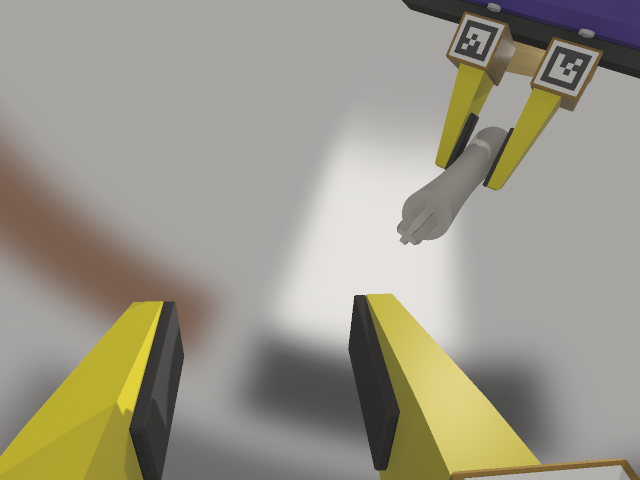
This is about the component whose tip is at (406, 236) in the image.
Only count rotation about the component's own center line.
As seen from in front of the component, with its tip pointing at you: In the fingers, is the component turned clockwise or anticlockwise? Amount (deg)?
14 degrees clockwise
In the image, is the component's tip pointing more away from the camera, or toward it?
Toward
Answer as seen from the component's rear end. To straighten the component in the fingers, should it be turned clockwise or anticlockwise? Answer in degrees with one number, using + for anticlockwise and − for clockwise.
-14
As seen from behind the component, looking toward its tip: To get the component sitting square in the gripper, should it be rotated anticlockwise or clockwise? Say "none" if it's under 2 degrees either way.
Clockwise
